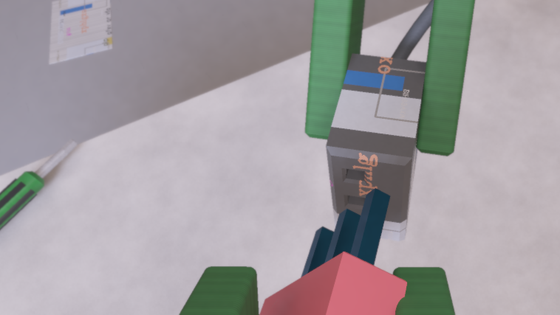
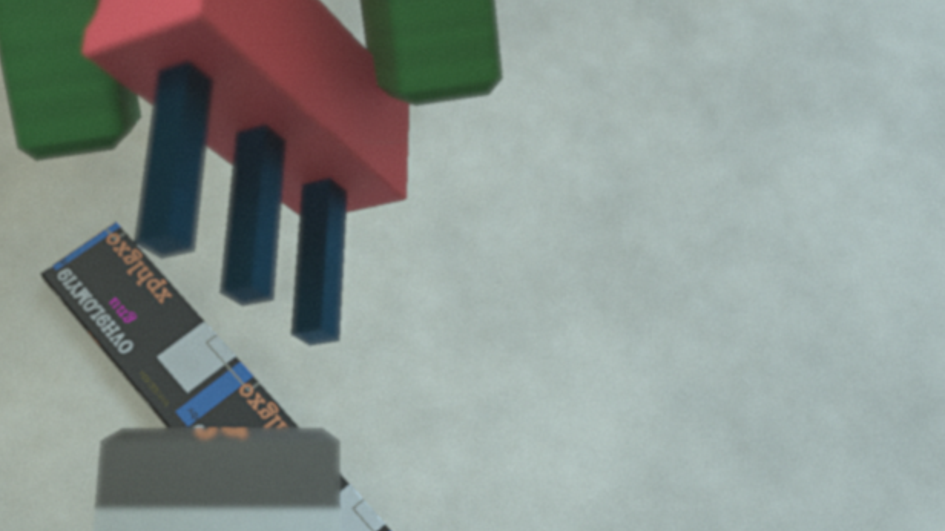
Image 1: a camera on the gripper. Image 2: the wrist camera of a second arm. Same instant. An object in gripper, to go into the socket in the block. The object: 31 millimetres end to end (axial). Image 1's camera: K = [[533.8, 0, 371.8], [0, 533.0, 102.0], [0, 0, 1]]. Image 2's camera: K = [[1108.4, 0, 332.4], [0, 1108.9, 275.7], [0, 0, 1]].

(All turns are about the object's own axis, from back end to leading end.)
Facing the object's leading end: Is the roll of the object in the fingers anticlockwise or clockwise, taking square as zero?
Anticlockwise

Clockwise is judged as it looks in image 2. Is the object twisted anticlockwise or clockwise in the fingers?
Anticlockwise

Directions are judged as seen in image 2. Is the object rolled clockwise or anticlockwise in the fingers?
Anticlockwise
